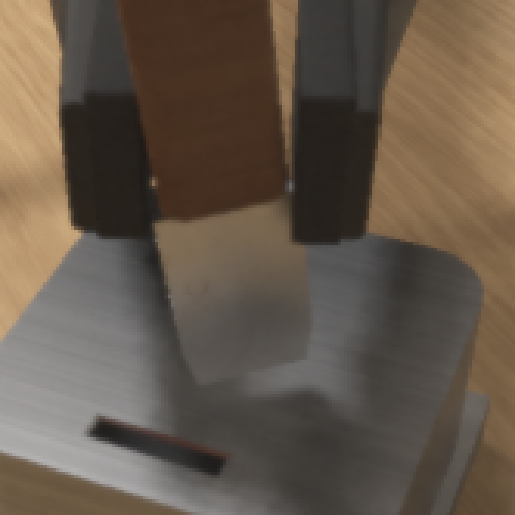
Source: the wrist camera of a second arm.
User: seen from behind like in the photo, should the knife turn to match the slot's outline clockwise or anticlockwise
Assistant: clockwise

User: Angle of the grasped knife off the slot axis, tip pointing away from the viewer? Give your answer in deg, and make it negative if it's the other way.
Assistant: 3

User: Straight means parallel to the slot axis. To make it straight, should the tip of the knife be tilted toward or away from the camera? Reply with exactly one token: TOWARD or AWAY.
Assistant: TOWARD

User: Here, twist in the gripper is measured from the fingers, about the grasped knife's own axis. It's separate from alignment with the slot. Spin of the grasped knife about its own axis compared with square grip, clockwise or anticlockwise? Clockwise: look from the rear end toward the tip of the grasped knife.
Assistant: anticlockwise

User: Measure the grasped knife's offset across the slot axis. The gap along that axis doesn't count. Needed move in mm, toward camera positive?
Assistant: 10.0 mm

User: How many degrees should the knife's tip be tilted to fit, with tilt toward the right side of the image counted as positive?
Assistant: -6°

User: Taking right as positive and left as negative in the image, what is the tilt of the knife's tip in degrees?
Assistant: 6°

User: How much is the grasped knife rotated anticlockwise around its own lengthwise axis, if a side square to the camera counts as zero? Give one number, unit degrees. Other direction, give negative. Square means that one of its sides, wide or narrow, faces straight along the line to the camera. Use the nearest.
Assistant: 6

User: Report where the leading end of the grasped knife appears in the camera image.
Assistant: [252, 370]

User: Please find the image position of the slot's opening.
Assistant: [156, 445]

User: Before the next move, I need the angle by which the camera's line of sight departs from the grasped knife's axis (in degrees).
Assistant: 41 degrees

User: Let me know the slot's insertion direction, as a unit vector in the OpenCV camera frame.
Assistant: [0.03, 0.69, 0.72]

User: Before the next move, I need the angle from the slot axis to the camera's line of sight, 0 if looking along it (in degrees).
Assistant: 41 degrees

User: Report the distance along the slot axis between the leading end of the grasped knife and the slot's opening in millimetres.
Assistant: 4.5 mm

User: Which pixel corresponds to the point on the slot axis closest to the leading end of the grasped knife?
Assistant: [155, 424]

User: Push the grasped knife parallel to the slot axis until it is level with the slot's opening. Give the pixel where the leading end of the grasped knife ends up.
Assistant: [252, 390]
